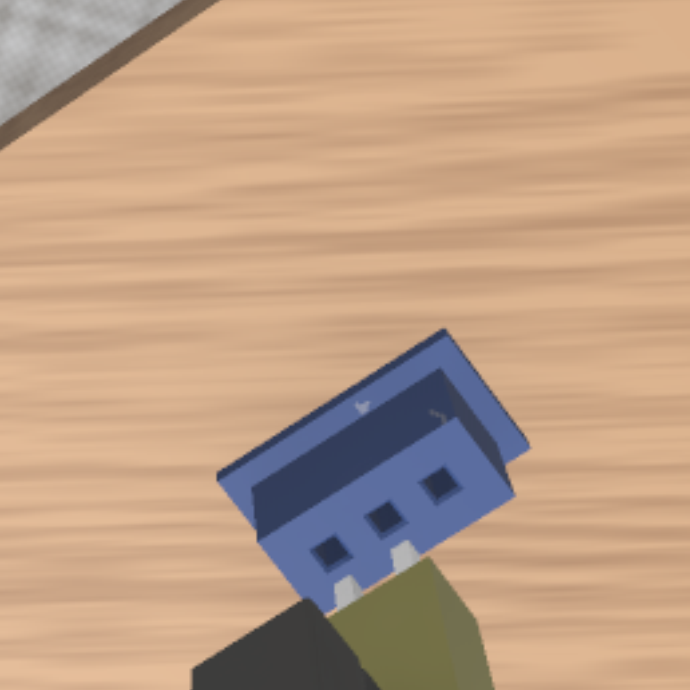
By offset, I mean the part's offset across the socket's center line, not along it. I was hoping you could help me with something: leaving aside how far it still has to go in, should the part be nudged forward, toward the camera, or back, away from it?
forward
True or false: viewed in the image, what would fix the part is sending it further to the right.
True
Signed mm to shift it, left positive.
-3.8 mm
